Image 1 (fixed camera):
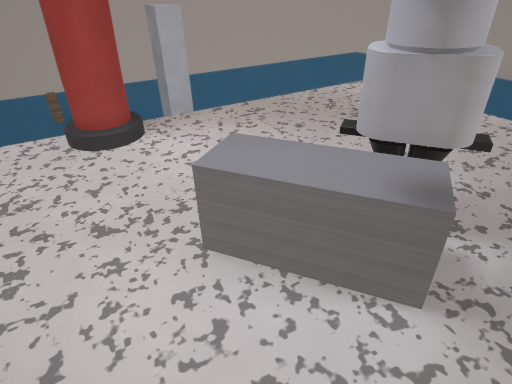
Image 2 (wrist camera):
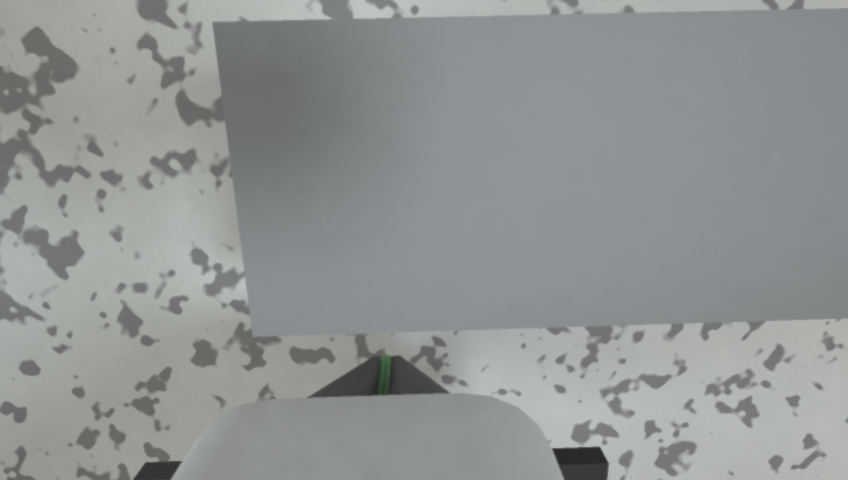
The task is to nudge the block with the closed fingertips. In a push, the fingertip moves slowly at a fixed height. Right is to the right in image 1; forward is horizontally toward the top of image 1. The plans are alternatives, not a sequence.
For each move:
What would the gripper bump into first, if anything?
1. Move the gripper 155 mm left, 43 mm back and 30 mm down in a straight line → The block
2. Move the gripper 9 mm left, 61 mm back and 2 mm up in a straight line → The block
